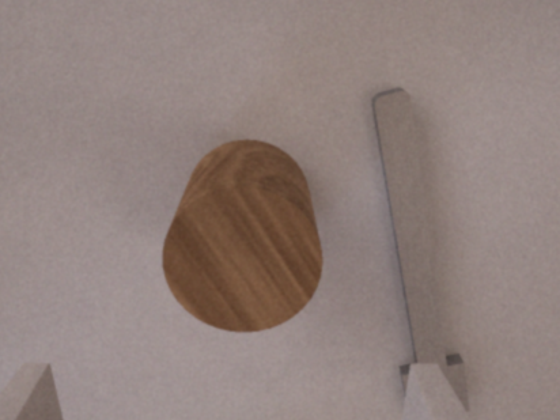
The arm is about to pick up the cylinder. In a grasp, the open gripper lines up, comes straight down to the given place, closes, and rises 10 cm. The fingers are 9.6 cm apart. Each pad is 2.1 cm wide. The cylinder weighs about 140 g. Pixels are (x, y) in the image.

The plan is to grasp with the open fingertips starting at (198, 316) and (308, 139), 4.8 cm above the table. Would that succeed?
Yes.
